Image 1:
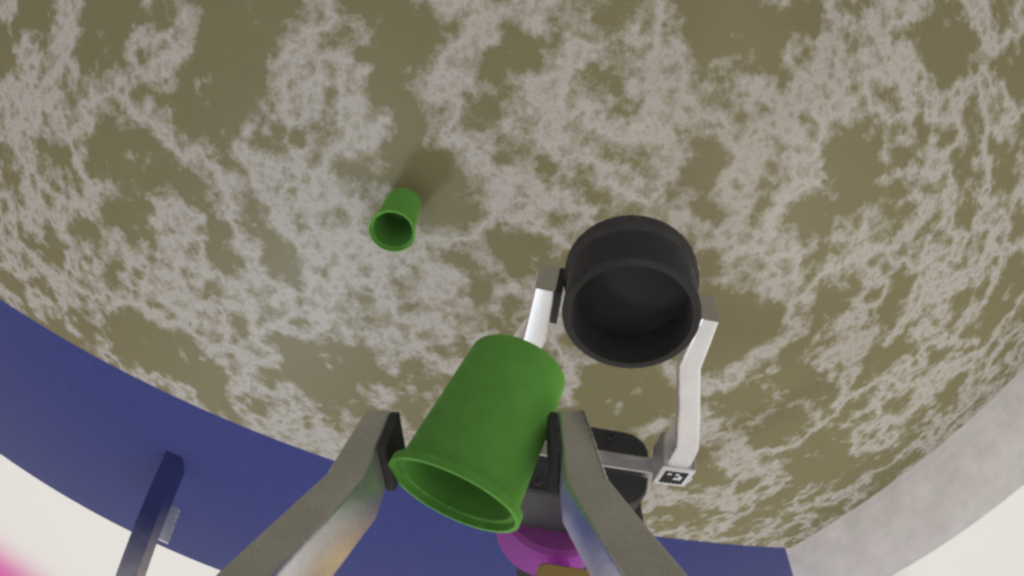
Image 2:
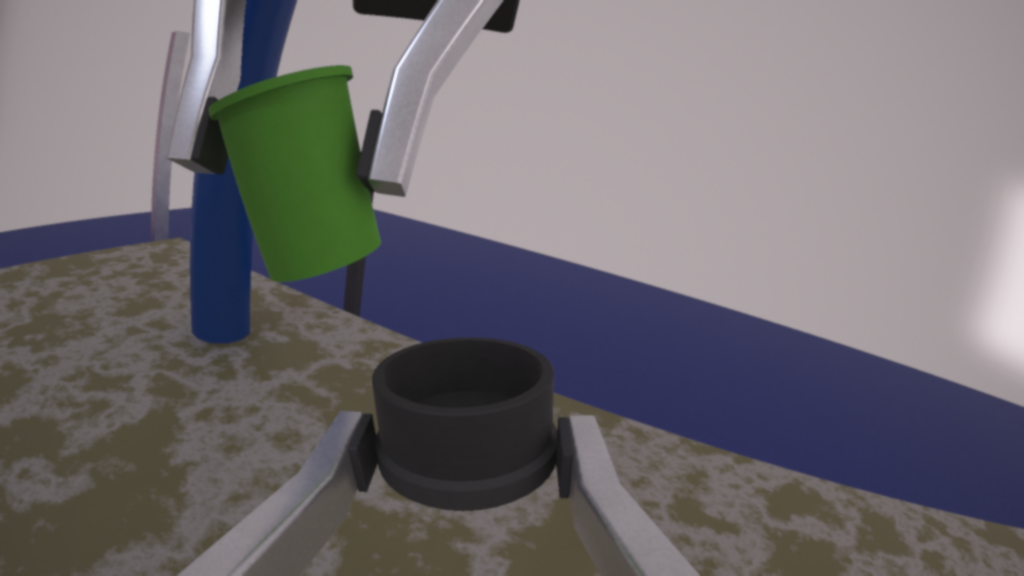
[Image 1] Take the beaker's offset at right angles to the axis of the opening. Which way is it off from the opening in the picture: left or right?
Left

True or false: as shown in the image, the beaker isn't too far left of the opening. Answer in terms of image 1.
False

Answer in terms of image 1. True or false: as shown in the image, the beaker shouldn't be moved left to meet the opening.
True

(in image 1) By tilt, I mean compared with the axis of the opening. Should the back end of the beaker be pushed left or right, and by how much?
Right, 11°

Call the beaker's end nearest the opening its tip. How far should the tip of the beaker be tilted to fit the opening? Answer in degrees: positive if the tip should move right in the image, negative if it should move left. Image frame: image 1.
-11°

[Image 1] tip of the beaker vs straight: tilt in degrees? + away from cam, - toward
-7°
